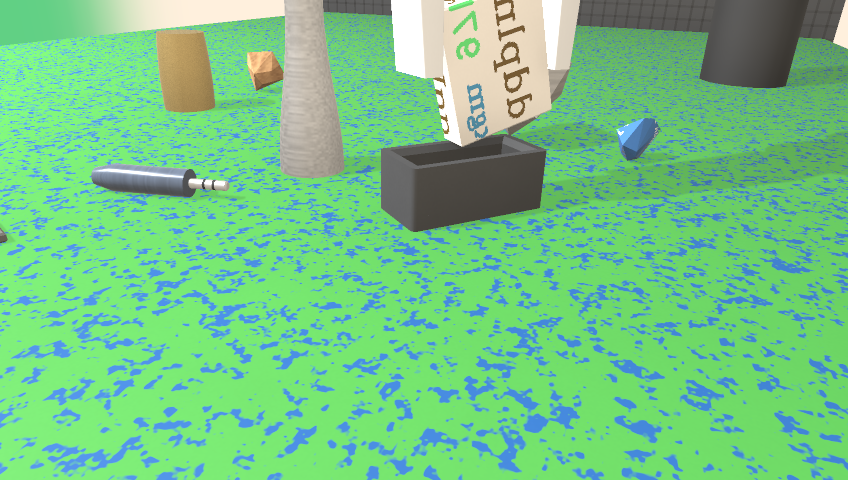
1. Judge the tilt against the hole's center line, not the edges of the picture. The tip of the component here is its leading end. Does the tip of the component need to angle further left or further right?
Further left
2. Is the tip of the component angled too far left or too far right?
Too far right
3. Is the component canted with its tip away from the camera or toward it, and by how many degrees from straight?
Tip away from the camera, 9°
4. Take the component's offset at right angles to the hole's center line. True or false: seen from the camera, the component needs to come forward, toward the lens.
True
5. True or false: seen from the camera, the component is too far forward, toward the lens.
False
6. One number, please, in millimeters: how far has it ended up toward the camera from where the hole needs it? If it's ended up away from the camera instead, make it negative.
-17 mm
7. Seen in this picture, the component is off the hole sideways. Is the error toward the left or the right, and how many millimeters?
Toward the right, 11 mm
